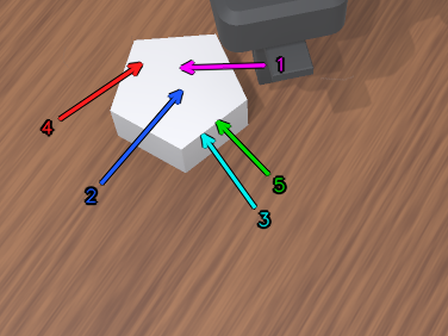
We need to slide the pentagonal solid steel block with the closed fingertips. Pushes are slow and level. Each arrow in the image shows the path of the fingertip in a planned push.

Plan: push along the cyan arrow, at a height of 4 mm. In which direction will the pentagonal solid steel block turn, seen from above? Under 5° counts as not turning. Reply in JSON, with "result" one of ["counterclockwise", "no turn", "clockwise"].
{"result": "no turn"}
